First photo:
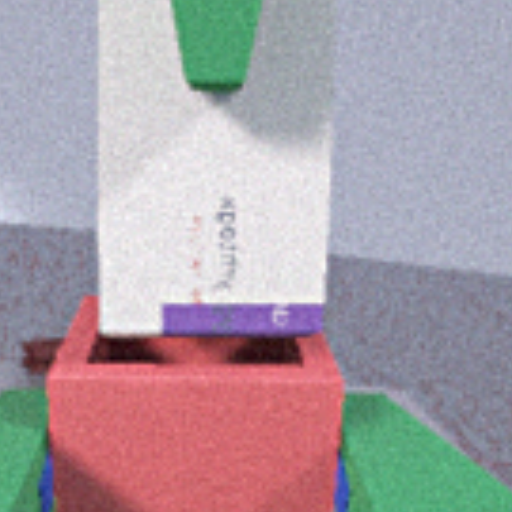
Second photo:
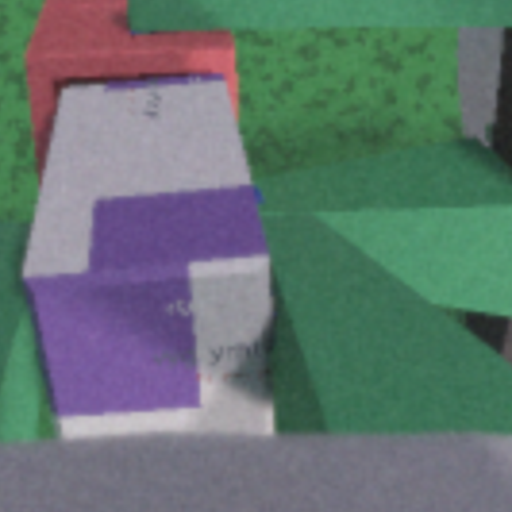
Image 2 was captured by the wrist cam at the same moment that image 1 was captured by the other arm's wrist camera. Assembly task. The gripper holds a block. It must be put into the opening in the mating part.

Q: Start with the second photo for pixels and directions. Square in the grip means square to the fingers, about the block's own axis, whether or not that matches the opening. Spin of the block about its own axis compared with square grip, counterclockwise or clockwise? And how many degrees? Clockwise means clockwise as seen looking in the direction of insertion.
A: 4° counterclockwise

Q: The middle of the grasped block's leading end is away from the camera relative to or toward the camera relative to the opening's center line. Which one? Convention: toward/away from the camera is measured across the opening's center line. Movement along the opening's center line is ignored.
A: toward

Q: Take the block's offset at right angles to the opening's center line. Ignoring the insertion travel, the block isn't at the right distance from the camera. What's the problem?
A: It's too close to the camera.

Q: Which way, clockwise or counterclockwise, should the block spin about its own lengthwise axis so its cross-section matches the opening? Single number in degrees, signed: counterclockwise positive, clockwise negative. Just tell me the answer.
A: -3

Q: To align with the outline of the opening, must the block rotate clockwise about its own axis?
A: yes

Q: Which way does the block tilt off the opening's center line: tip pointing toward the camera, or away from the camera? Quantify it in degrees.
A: 0°
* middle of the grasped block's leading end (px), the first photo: [205, 308]
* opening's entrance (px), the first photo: [196, 331]
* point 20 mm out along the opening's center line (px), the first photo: [198, 164]
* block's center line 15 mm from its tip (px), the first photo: [207, 180]
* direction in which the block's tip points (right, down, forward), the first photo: [-0.01, 0.95, 0.32]
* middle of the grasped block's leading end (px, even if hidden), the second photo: [150, 150]
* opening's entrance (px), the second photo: [135, 147]
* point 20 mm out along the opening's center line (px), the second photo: [134, 211]
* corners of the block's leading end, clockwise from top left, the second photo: [71, 91], [216, 77], [225, 205], [89, 218]
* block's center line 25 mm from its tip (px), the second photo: [153, 235]
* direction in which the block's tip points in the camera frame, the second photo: [0.00, -0.44, 0.90]
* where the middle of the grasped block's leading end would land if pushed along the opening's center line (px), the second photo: [150, 140]
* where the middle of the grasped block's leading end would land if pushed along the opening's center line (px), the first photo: [205, 337]

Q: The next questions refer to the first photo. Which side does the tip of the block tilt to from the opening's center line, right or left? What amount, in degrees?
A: 0°
